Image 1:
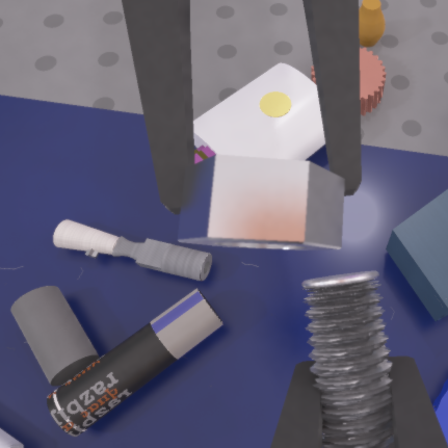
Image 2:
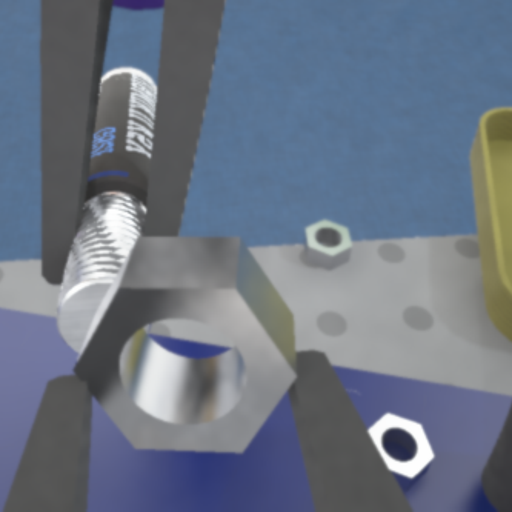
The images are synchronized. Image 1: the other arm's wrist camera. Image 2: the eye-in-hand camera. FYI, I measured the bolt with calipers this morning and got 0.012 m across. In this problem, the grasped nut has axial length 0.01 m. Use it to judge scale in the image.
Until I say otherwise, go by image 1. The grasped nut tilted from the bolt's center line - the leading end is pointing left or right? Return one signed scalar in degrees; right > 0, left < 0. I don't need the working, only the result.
-10
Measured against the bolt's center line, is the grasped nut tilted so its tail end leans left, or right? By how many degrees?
10° right
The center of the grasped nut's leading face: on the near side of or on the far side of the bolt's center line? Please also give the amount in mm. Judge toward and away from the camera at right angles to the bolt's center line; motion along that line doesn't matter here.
4.3 mm to the near side
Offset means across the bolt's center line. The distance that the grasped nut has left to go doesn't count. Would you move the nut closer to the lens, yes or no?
No
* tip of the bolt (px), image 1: (340, 275)
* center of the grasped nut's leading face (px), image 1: (261, 245)
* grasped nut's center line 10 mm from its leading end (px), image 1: (267, 175)
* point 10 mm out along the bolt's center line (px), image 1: (332, 209)
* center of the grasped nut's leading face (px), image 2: (193, 312)
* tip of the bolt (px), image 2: (104, 321)
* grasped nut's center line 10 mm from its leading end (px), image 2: (182, 371)
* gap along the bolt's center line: 5.7 mm
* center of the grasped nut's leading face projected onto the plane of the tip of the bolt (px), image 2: (190, 285)
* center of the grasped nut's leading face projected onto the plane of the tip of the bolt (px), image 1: (265, 287)
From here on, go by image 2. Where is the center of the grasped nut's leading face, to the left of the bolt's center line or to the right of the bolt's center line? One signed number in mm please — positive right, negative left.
10.4
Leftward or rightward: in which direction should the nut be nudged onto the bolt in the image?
Leftward
